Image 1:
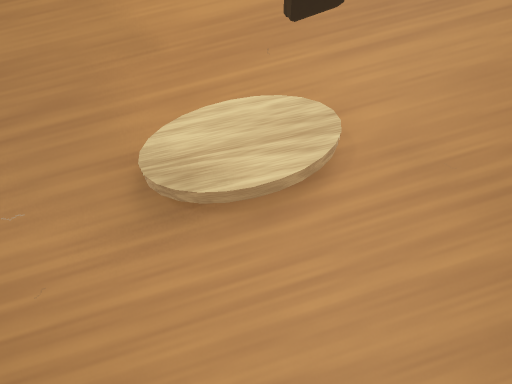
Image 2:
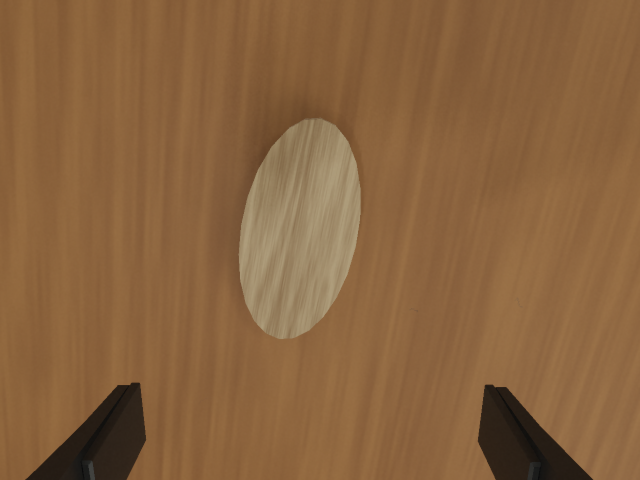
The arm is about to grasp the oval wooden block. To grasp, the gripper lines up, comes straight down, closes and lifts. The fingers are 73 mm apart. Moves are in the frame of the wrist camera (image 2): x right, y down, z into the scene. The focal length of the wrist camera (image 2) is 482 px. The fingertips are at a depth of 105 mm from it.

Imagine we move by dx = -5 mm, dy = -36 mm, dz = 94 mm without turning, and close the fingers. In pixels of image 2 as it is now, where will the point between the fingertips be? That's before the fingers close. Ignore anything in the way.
(303, 243)

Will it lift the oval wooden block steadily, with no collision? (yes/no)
no

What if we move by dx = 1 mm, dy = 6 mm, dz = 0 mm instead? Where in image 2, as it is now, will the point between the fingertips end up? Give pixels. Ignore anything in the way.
(316, 440)

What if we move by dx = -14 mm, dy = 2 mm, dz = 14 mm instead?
(257, 397)
